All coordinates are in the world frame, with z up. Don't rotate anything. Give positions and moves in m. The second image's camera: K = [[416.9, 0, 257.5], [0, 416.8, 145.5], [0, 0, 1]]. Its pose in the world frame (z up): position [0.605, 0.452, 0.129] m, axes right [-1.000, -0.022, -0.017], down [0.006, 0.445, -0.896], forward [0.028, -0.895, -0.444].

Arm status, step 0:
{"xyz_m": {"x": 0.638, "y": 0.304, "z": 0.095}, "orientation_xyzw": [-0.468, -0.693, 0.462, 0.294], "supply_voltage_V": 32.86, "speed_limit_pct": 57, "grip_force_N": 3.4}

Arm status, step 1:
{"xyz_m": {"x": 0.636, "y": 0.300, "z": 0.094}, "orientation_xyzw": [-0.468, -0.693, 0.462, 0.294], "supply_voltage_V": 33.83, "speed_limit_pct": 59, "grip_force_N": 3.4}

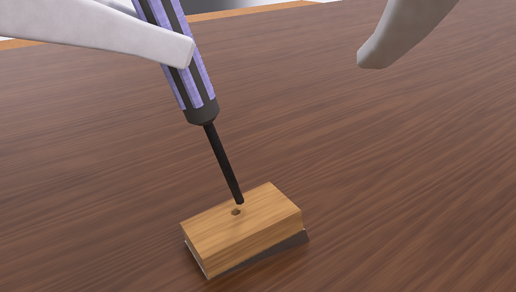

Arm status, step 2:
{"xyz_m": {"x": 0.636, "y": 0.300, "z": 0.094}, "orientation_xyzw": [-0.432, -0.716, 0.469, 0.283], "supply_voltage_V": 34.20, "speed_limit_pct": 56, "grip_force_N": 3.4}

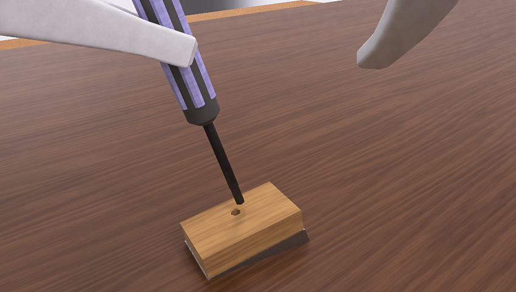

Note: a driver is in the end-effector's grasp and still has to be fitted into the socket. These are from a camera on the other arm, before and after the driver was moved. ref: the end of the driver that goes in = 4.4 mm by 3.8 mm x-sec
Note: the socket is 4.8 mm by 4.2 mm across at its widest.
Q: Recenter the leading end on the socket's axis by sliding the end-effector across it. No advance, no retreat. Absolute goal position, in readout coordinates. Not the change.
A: {"x": 0.639, "y": 0.302, "z": 0.093}
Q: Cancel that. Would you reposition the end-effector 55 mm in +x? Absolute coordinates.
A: {"x": 0.691, "y": 0.300, "z": 0.094}
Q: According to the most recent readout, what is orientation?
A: [-0.432, -0.716, 0.469, 0.283]
